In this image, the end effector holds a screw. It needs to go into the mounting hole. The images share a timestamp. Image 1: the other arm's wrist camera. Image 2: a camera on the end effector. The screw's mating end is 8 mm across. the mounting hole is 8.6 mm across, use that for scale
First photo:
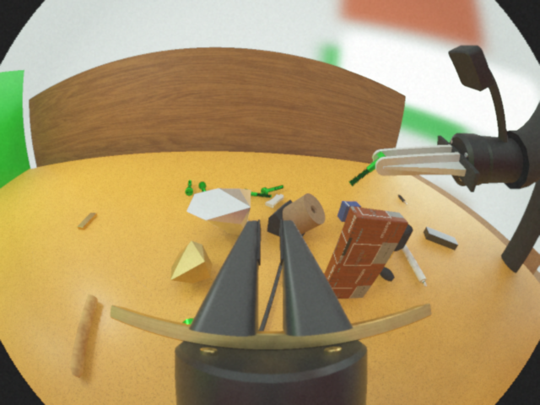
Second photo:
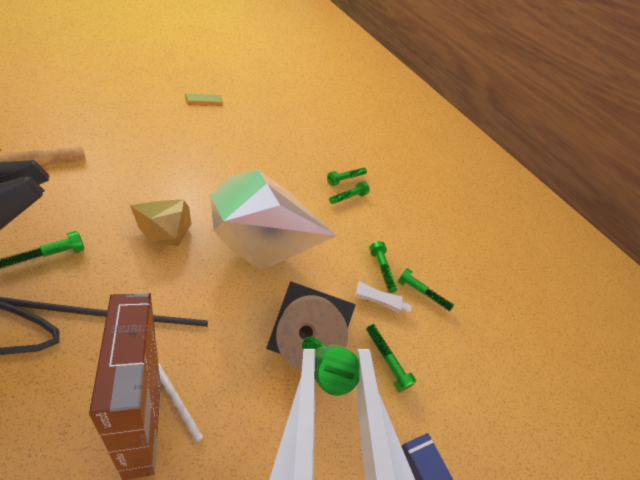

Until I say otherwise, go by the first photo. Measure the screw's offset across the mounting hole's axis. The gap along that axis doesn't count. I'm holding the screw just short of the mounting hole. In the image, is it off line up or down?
up
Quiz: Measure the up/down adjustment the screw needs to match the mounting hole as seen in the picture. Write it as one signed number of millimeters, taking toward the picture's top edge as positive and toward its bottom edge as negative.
-3.8 mm
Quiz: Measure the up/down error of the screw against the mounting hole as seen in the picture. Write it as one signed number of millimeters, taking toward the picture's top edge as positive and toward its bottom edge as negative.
+3.8 mm
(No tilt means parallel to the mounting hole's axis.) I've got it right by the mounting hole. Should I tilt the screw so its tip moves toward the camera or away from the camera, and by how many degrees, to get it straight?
Tip away from the camera, 9°
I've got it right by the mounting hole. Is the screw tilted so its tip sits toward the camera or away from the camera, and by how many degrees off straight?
Tip toward the camera, 9°
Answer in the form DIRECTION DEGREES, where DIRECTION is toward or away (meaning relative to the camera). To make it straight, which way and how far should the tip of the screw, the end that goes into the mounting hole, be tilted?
away 9
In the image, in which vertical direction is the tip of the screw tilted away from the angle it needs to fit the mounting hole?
Down
